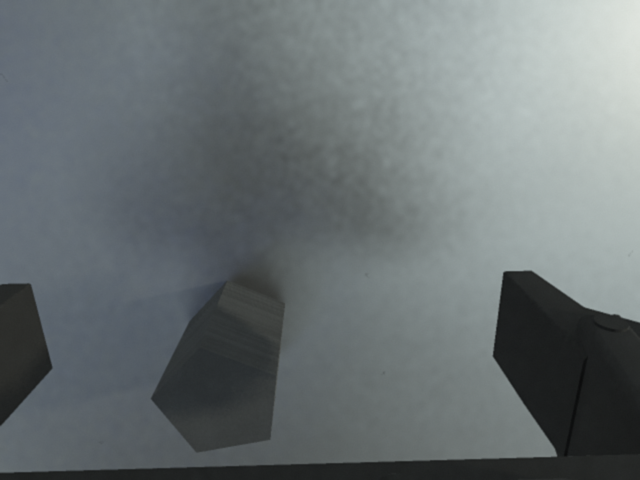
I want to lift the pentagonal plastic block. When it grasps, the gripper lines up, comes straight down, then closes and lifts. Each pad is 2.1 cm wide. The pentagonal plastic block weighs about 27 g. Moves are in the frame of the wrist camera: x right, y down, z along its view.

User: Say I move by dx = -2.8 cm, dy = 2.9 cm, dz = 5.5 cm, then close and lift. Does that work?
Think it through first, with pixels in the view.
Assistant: Open fingertips: (59, 381) and (350, 373)
Their height above the table: 1.0 cm
Way in: clear.
The fingers overlap it by 3.0 cm from their tips.
Width at the pads: 2.8 cm
Once gripped, the pads press on it about 20° from head-on.
Weight: about 27 g
Center of mass: (231, 360), 1.1 cm horizontally from the middle of where it's gripped
The pads can hold that.
Answer: Yes
